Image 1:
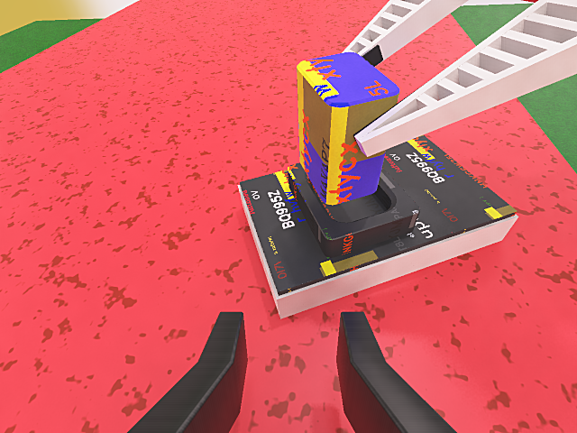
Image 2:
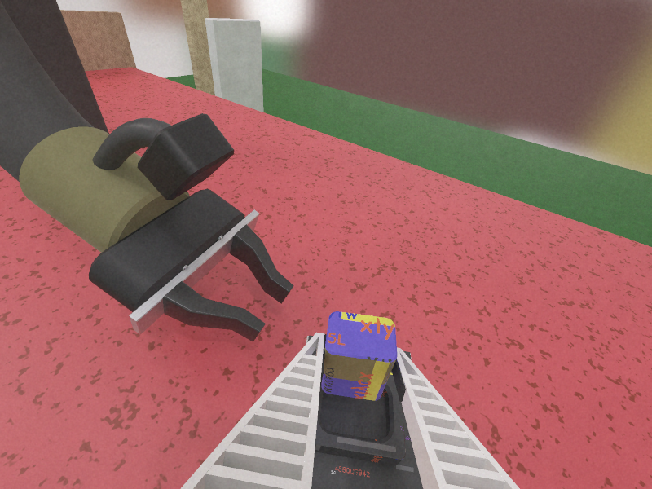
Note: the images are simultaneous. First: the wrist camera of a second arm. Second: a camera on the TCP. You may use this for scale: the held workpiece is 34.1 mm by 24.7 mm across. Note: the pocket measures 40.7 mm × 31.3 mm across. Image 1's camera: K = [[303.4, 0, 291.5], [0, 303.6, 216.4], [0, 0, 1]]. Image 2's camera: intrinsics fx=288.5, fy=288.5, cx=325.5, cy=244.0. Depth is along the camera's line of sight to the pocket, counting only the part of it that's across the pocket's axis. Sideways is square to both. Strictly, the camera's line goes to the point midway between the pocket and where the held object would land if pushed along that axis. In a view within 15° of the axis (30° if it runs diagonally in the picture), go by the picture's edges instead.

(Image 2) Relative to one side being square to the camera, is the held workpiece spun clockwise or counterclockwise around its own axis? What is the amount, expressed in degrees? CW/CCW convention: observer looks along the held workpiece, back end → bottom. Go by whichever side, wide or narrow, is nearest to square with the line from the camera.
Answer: 10° counterclockwise
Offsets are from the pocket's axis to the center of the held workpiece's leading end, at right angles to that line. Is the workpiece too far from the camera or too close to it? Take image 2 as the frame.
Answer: Too far from the camera, by 7.4 mm.
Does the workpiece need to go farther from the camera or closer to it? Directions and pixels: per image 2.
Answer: Closer to the camera, by 7.4 mm.
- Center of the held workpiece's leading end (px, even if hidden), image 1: (336, 174)
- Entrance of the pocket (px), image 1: (348, 186)
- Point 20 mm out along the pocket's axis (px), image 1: (351, 152)
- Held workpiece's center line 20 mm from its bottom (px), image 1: (339, 136)
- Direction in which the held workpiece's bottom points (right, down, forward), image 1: [0.04, 0.65, 0.76]
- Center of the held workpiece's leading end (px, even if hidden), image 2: (351, 376)
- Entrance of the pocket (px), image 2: (356, 404)
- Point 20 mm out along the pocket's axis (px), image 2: (362, 390)
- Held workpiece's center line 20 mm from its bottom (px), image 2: (355, 358)
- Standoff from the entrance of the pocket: 14.6 mm
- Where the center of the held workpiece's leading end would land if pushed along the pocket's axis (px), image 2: (348, 386)
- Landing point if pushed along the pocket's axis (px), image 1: (334, 198)
